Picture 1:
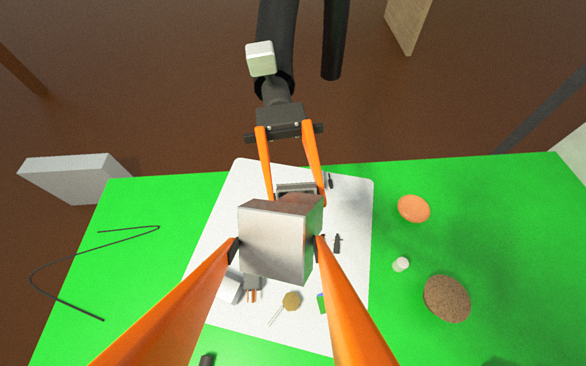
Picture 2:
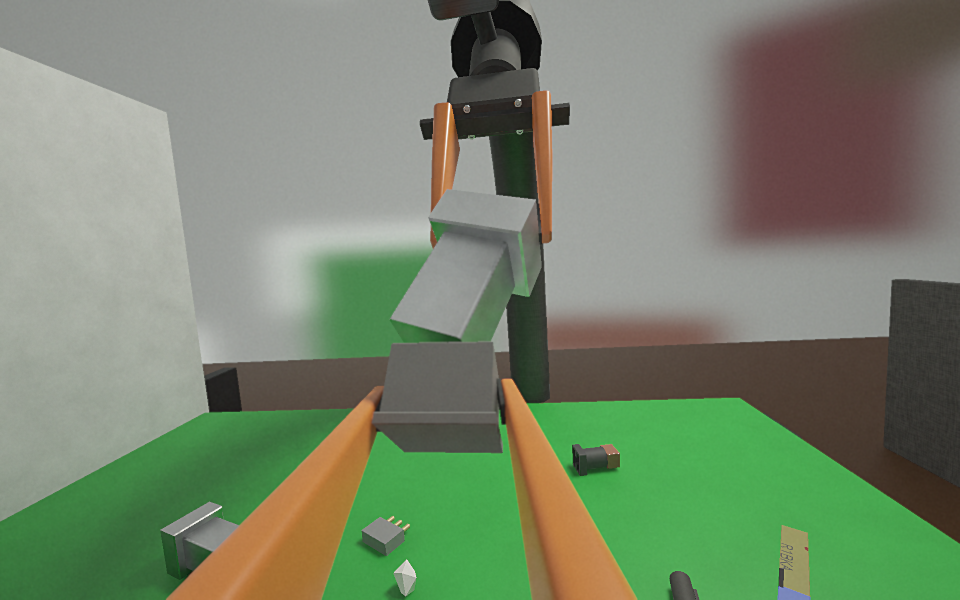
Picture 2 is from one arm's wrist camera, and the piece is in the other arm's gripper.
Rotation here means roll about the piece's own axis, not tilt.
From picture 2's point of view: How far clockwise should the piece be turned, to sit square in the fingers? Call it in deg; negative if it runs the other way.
3
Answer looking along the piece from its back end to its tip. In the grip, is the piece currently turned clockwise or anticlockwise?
clockwise
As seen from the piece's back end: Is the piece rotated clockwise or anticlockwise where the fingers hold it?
clockwise
